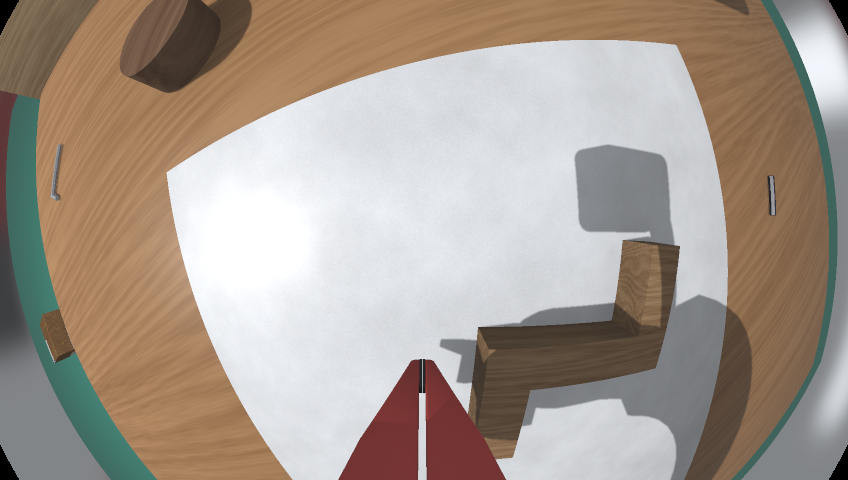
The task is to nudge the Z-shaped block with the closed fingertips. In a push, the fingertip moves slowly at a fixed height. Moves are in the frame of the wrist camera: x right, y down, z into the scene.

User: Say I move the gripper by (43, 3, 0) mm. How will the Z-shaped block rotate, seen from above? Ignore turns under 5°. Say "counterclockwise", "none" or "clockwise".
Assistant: none

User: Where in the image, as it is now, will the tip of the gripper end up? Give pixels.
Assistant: (521, 363)

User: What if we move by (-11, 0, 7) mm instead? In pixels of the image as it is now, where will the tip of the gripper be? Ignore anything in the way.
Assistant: (398, 356)

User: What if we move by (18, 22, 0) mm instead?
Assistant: (463, 404)

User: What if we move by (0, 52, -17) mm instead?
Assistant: (422, 476)

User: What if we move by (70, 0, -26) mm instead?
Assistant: (606, 373)
